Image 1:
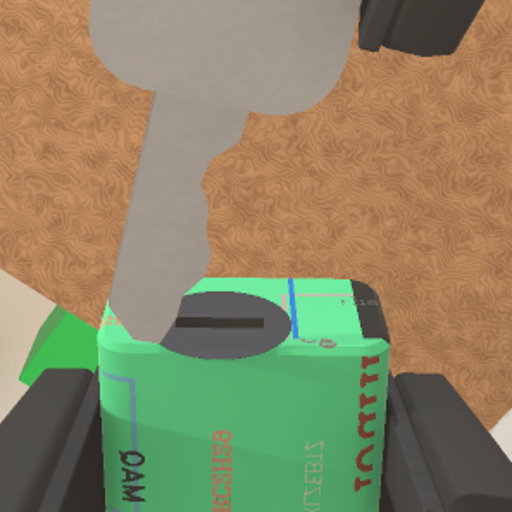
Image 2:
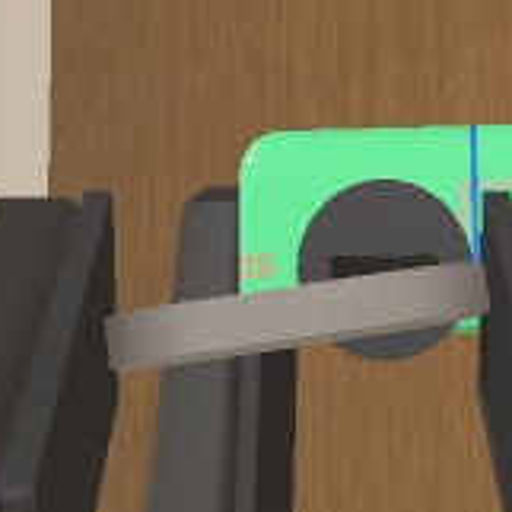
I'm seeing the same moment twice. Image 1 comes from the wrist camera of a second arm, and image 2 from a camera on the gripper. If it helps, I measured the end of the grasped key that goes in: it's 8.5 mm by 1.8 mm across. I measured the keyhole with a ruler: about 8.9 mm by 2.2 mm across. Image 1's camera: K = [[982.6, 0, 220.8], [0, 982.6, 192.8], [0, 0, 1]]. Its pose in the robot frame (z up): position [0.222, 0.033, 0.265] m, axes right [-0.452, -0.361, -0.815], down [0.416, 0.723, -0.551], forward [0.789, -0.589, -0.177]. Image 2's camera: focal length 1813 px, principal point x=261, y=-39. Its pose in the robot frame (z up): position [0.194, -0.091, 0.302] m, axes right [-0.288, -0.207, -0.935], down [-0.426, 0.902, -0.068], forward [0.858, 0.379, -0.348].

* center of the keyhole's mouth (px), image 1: x=219, y=323
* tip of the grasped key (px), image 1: x=146, y=337
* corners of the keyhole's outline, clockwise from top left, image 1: x=176, y=317, x=263, y=318, x=264, y=329, x=175, y=327
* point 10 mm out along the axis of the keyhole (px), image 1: x=219, y=231
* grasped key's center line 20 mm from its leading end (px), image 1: x=193, y=140
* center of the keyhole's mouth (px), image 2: x=383, y=269
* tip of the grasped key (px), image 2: x=297, y=335
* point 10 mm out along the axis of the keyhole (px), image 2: x=358, y=266
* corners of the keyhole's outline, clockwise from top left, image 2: x=329, y=256, x=437, y=254, x=438, y=282, x=330, y=283
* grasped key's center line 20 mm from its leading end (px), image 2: x=297, y=327
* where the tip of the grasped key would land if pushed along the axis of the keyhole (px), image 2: x=300, y=335
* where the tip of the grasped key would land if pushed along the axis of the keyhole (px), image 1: x=146, y=347

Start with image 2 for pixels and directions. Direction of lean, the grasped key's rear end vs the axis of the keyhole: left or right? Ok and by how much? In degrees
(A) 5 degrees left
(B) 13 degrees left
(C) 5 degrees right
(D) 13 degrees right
D

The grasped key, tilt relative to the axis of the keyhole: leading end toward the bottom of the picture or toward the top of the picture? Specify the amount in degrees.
2 degrees down

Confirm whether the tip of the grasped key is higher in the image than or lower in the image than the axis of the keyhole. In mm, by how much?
5.2 mm lower

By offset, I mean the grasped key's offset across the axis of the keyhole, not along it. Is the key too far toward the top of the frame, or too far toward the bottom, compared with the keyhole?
Too far toward the bottom

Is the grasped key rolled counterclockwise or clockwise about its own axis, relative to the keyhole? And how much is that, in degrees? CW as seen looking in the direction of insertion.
8 degrees counterclockwise

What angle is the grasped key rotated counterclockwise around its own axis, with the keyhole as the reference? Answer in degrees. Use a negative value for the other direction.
8

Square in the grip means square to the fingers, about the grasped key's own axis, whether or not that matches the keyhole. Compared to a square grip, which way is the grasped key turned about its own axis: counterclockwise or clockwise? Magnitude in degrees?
8 degrees counterclockwise

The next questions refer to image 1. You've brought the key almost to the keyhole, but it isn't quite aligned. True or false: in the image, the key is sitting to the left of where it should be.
True
